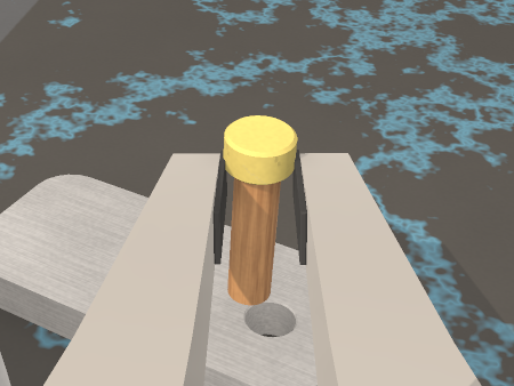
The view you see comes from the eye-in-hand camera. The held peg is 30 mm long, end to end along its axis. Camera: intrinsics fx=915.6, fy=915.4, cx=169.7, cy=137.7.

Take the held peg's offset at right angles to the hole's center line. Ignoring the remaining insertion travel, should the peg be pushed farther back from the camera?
No.
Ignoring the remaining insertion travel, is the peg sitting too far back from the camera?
Yes.
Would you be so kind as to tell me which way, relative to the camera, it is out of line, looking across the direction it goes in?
Away from the camera
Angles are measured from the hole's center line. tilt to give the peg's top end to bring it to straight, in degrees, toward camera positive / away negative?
-3°
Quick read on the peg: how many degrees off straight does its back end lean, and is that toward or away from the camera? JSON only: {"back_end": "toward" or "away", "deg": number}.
{"back_end": "toward", "deg": 3}
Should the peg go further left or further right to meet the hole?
right
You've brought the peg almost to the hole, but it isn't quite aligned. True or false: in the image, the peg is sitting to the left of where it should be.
True
